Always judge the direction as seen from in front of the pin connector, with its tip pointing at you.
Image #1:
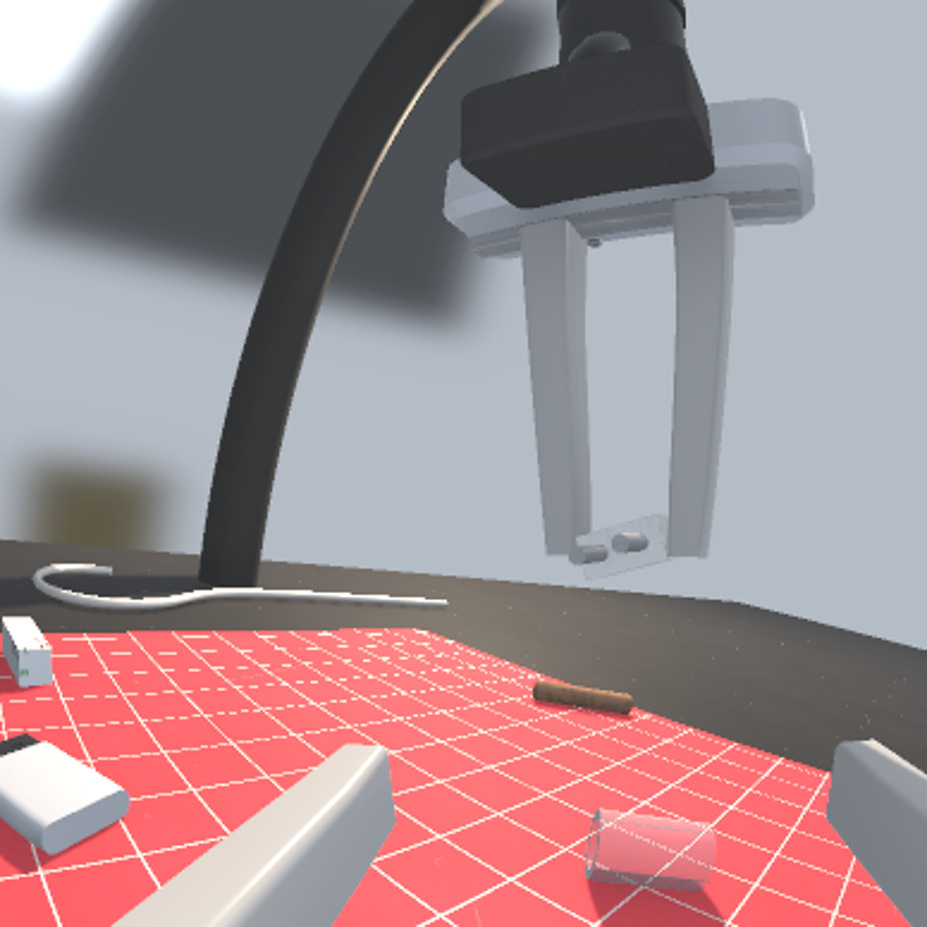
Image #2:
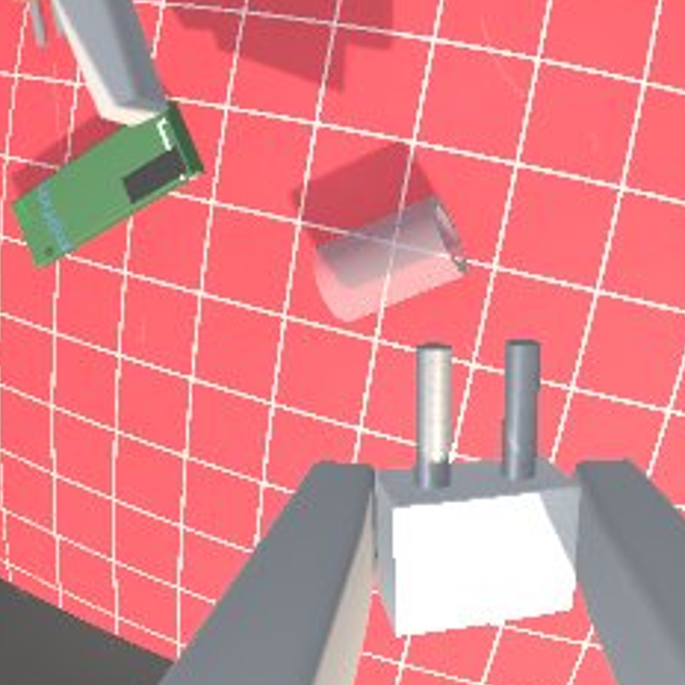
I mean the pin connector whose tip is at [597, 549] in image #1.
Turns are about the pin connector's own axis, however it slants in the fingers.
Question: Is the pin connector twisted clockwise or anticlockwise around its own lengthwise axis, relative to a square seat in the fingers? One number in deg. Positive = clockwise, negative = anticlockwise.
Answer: -15
